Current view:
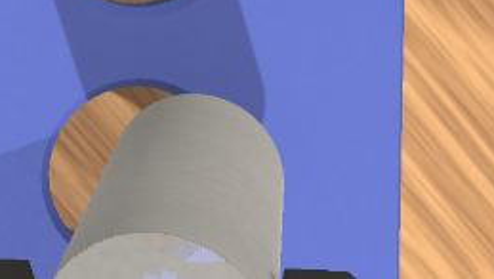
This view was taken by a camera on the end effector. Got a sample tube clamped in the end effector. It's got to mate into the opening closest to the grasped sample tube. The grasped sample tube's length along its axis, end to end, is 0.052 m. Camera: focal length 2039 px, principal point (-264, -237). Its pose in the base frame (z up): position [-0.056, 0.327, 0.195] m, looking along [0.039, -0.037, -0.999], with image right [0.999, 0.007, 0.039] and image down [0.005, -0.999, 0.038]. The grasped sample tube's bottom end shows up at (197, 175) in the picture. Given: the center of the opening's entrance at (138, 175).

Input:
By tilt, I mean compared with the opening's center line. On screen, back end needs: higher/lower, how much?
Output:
Lower, 1.7°
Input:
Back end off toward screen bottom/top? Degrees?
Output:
Toward screen top, 1.7°
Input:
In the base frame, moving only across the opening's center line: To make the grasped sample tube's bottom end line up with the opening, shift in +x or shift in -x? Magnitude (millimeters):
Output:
-x, 4 mm
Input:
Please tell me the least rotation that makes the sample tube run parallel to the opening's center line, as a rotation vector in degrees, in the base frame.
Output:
[2, 18, 0]
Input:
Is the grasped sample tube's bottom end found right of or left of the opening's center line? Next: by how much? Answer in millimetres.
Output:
Right, 4 mm
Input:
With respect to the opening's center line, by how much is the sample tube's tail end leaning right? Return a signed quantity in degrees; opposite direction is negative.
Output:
-17.8
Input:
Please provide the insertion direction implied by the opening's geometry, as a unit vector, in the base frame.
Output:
[0.00, 0.00, -1.00]
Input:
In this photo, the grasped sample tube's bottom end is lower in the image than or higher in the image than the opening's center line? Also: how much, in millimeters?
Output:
Higher, 1 mm
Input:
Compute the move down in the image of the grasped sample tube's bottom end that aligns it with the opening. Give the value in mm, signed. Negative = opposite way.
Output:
1
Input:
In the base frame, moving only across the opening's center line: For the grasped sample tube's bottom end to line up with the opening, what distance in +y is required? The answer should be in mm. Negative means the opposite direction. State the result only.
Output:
-1
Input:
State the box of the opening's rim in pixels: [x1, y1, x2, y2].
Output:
[51, 89, 224, 262]
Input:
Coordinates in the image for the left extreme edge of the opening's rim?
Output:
(50, 176)
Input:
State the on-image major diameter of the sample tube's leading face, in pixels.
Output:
157 px
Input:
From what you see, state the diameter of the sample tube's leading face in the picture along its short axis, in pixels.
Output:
147 px
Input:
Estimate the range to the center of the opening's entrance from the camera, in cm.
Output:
18.1 cm
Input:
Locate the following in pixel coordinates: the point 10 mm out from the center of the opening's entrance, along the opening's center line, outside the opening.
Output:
(167, 205)
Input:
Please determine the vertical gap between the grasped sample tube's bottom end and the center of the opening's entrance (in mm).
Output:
3 mm
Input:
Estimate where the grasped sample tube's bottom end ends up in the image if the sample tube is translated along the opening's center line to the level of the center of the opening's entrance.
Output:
(187, 167)
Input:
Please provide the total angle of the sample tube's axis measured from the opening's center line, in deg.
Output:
17.9°
